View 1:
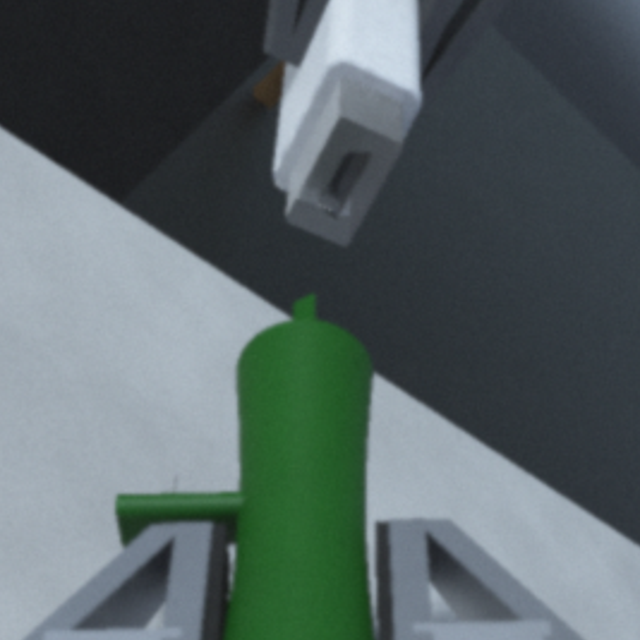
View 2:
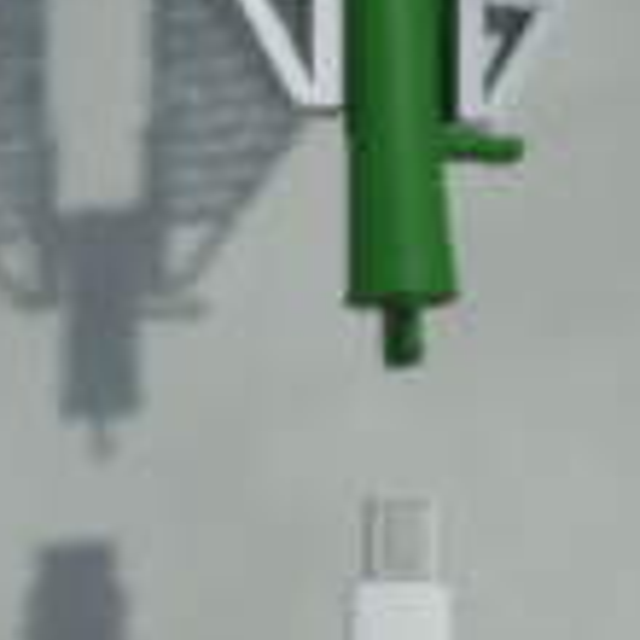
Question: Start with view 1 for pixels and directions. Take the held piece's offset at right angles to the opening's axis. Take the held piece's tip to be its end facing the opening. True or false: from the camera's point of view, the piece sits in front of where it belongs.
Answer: False
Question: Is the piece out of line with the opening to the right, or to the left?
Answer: left
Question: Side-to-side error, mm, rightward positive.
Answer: -2.3 mm
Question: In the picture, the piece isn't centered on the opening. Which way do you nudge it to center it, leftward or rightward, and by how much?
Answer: Rightward, 2.3 mm
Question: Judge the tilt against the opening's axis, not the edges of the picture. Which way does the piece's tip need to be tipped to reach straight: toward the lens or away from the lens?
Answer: Away from the lens, by 3°.
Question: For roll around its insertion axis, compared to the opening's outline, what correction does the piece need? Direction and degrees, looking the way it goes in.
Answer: Clockwise 27°
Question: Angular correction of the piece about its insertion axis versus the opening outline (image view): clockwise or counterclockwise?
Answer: clockwise
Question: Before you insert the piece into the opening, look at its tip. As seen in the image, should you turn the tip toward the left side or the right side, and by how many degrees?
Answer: The right side, 2 degrees
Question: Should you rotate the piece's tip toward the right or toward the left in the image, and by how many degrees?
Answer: Toward the right, 2°
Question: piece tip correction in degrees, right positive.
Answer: 2
